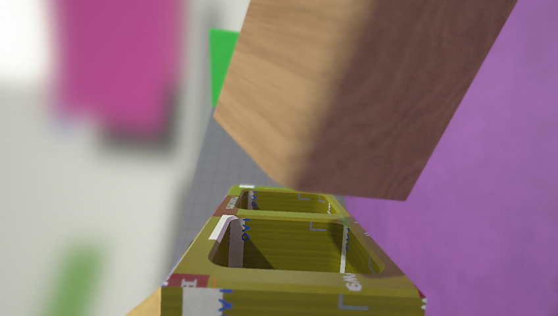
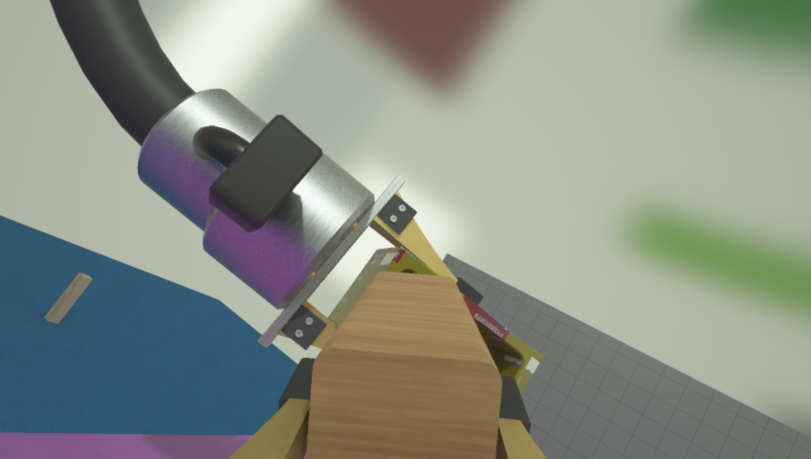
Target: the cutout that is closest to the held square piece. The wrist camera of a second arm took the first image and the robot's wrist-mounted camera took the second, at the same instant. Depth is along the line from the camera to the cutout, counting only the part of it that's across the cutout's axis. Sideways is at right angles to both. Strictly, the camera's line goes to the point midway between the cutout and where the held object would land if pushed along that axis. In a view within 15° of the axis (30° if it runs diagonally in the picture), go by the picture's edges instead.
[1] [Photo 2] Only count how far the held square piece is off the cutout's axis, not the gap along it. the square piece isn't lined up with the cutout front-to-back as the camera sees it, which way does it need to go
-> back, away from the camera
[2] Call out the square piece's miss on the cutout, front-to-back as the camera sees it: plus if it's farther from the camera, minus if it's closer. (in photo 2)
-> -11 mm
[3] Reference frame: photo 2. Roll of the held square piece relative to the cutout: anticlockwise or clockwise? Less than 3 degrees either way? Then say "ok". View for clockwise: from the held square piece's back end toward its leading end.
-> anticlockwise
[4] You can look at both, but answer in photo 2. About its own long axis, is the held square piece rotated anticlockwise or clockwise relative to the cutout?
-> anticlockwise
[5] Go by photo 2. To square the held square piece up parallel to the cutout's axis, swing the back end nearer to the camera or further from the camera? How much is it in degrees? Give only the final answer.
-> 17 degrees further
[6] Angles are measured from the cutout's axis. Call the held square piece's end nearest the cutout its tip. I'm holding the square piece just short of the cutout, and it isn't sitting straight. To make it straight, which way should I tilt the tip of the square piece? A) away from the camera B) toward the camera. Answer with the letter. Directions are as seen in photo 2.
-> B
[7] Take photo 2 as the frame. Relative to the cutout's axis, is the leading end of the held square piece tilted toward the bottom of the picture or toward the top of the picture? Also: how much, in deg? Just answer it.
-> 13 degrees up
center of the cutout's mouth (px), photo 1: (292, 237)
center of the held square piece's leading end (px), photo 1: (306, 155)
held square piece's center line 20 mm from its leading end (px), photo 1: (340, 75)
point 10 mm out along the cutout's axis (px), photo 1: (294, 203)
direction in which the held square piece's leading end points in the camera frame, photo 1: [-0.36, 0.89, 0.29]
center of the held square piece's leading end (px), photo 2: (411, 314)
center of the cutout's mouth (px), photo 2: (413, 320)
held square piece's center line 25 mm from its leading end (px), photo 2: (410, 329)
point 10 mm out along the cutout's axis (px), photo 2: (420, 322)
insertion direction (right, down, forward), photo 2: [-0.32, 0.07, 0.95]
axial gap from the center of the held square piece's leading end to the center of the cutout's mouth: 25 mm
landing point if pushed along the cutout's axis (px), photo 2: (396, 309)
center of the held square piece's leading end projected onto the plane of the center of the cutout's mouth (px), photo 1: (299, 253)
